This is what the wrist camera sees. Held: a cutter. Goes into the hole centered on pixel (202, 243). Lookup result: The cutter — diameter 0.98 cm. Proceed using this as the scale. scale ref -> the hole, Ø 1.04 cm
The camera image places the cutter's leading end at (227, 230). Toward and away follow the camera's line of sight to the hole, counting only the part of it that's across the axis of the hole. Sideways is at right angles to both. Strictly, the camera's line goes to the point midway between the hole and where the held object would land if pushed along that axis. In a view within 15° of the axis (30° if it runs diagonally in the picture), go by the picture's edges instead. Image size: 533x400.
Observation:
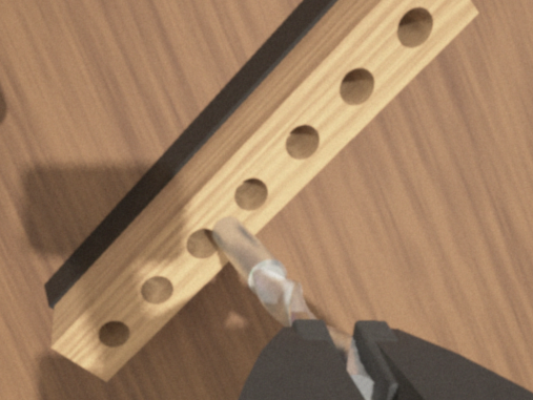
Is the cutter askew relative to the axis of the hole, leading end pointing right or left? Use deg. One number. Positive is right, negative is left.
-4
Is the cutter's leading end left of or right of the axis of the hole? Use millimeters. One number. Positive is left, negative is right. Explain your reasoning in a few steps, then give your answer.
Leading end at (227, 230), hole at (202, 243)
Gap along the axis ≈ 0.5 mm
Pushed straight in, it lands at (227, 230)
Its miss has a component of 27.7 px right
Scale that way ≈ 3.28 px/mm
Offset = 27.7 / 3.28 = 8.4 mm
Final answer: -8.4
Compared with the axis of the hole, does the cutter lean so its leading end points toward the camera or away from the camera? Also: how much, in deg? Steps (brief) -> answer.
Leading end at (227, 230)
50 mm back along its center line: (286, 300)
If it were straight, that would be at (279, 319)
The difference has a component of 13.4 px toward the camera
At about 3.62 px/mm, that's 13.4 / 3.62 = 3.7 mm
Its back end leans asin(3.7 / 50) = 4° that way, so its leading end points away from the camera
Final answer: Away, 4°
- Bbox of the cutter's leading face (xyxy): [215, 218, 239, 242]
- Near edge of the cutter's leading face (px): (222, 220)
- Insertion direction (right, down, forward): [-0.15, -0.44, 0.88]
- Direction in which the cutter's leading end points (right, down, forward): [-0.18, -0.35, 0.92]
